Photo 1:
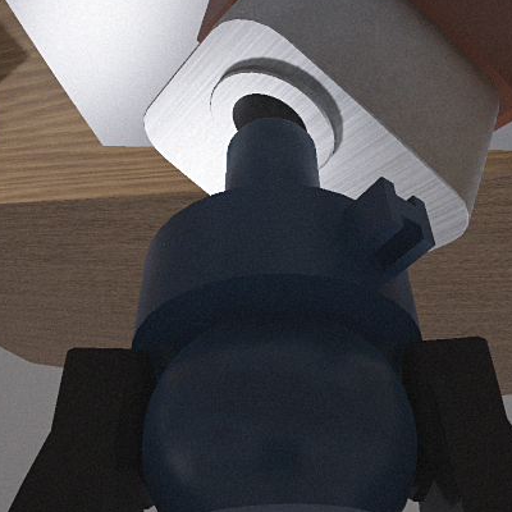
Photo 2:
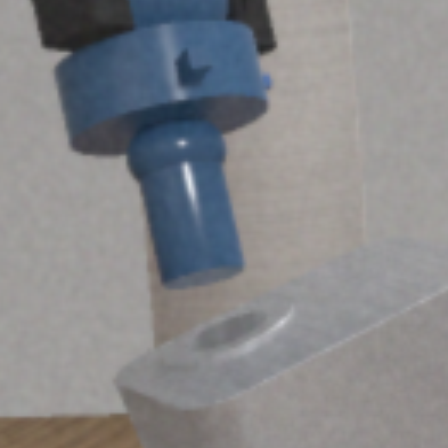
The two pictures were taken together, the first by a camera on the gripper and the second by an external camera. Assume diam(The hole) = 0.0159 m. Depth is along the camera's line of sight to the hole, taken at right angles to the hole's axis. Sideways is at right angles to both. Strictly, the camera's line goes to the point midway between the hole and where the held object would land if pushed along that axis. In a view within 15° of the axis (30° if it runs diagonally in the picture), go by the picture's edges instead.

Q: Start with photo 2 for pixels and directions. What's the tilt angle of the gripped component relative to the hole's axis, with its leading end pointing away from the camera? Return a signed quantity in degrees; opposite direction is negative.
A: -24
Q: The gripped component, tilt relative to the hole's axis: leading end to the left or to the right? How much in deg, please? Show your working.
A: Leading end at [204, 278]
50 mm back along its center line: [145, 17]
If it were straight, that would be at [98, 25]
The difference has a component of 47.5 px to the right
At about 5.58 px/mm, that's 47.5 / 5.58 = 8.5 mm
Its back end leans asin(8.5 / 50) = 10° that way, so its leading end points to the left
Answer: Left, 10 deg
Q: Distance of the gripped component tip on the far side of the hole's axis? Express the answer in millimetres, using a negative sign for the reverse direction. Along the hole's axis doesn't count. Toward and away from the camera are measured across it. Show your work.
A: Photo 2: leading end at [204, 278], hole at [226, 331]
Photo 1: leading end at [271, 152], hole at [269, 126]
Let g be the gap along the axis, d the offset away from photo 2's camera, and s the offset to the right in photo 2
s ≈ 0.0 mm
In photo 2 it looks 10.5 mm out along the axis: 0.97 g + 0.26 d = 10.5
In photo 1 it looks 3.5 mm out along the axis: 0.75 g - 0.59 d + 0.3 s = 3.5
Solving: g = 9.3 mm, d = 5.8 mm
Answer: 5.8
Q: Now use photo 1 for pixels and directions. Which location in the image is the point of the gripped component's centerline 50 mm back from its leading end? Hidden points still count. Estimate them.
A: [278, 413]
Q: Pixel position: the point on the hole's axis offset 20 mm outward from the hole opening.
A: [221, 200]
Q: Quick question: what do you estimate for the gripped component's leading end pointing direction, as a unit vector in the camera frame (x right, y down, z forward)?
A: [-0.02, -0.64, 0.77]
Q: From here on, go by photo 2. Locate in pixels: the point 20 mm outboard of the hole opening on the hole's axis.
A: [184, 231]
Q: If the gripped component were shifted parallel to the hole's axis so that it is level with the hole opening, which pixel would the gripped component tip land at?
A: [223, 323]
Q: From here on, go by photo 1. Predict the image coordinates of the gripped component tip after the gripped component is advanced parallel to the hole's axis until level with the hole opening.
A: [292, 119]
